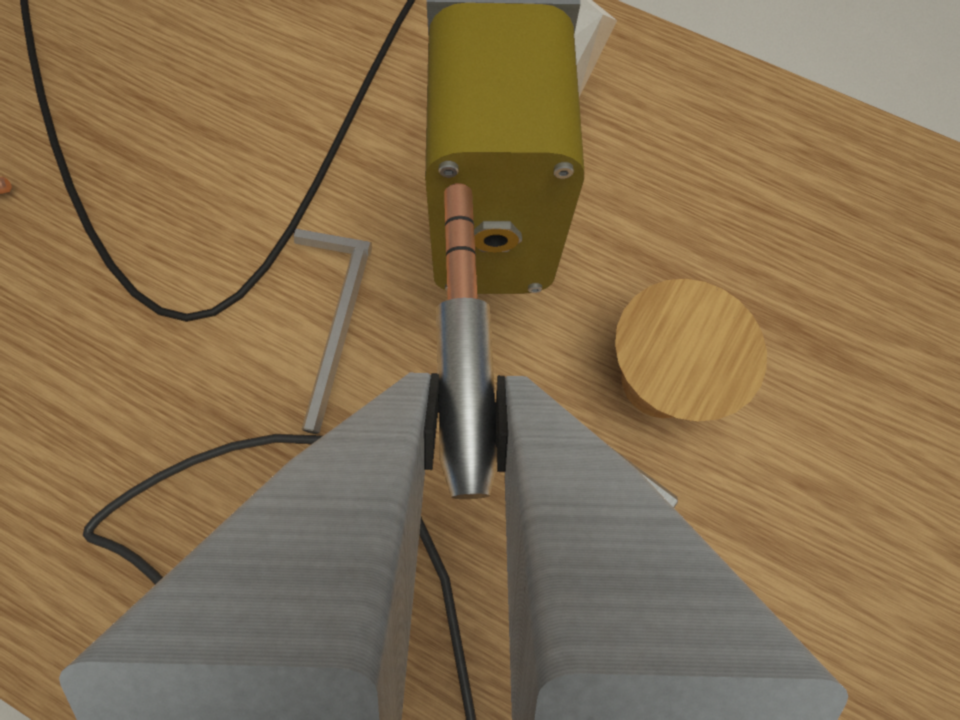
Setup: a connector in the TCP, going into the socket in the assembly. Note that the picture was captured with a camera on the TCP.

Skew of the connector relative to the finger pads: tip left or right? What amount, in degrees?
left, 4 degrees

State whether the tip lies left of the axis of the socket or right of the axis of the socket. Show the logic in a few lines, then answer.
Tip at [458, 189], socket at [495, 240]
Gap along the axis ≈ 1.5 mm
Pushed straight in, it lands at [458, 183]
Its miss has a component of 36.9 px left
Scale that way ≈ 4.04 px/mm
Offset = 36.9 / 4.04 = 9.1 mm
Final answer: left

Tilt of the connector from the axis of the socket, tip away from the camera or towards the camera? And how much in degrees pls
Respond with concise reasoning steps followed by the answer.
Tip at [458, 189]
50 mm back along its center line: [466, 399]
If it were straight, that would be at [457, 400]
The difference has a component of 0.2 px towards the camera
At about 1.39 px/mm, that's 0.2 / 1.39 = 0.1 mm
Its tail end leans asin(0.1 / 50) = 0° that way
Final answer: 0 degrees

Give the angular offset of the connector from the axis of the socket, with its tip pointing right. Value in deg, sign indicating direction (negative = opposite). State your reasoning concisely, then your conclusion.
Tip at [458, 189]
50 mm back along its center line: [466, 399]
If it were straight, that would be at [457, 400]
The difference has a component of 9.3 px right
At about 4.95 px/mm, that's 9.3 / 4.95 = 1.9 mm
Its tail end leans asin(1.9 / 50) = 2° that way, so its tip points left
Final answer: -2

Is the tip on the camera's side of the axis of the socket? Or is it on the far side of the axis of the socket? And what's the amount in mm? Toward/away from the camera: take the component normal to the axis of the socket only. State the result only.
camera's side, 25.8 mm

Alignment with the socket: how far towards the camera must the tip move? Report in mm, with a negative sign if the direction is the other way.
-25.8

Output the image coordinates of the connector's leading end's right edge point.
[467, 188]

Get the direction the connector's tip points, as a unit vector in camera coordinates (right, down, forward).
[-0.05, -0.94, 0.34]

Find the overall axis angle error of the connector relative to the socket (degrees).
2 degrees
